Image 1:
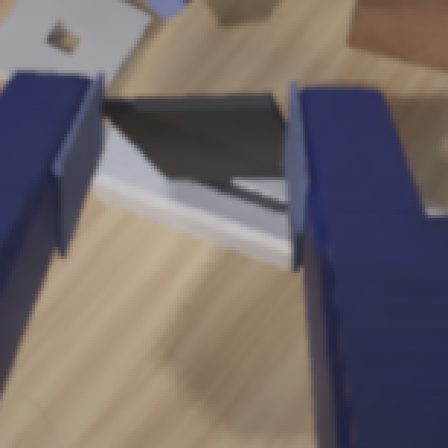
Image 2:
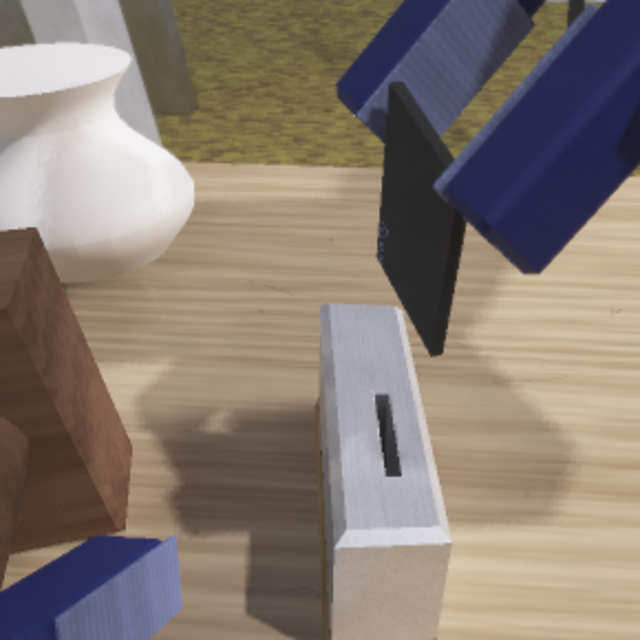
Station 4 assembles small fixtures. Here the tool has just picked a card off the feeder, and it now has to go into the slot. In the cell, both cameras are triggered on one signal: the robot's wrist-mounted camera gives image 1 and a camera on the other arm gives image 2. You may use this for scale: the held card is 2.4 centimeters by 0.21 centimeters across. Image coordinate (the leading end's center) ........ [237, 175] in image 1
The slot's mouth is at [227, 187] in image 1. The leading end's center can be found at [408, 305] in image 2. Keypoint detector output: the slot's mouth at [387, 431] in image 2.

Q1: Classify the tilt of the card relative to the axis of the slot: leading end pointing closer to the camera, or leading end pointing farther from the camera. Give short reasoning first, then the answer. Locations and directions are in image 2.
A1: If it were straight, the card would be seen about 62° from end-on
It's seen about 46° from end-on
Its rear end leans 62 - 46 = 16° closer to the camera, so its leading end points farther from the camera
So: Farther

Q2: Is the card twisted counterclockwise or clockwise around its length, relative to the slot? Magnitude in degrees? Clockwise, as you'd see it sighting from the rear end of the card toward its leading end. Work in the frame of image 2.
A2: 17° counterclockwise

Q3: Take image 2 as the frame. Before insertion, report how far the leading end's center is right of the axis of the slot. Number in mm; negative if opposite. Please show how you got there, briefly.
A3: Leading end at [408, 305], slot at [387, 431]
Gap along the axis ≈ 24.9 mm
Pushed straight in, it lands at [397, 423]
Its miss has a component of 9.6 px right
Scale that way ≈ 5.46 px/mm
Offset = 9.6 / 5.46 = 1.8 mm
So: 1.8

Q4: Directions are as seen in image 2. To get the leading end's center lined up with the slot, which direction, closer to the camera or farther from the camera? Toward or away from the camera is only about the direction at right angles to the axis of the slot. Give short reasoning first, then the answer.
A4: Leading end at [408, 305], slot at [387, 431]
Gap along the axis ≈ 24.9 mm
Pushed straight in, it lands at [397, 423]
Its miss has a component of 8.5 px farther from the camera
Scale that way ≈ 3.25 px/mm
Offset = 8.5 / 3.25 = 2.6 mm
So: Closer
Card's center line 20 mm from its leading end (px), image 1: [206, 133]
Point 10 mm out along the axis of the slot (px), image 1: [227, 177]
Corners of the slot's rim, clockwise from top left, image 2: [374, 392], [388, 392], [402, 474], [385, 475]
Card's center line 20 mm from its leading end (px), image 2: [420, 205]
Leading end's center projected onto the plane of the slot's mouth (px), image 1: [234, 201]
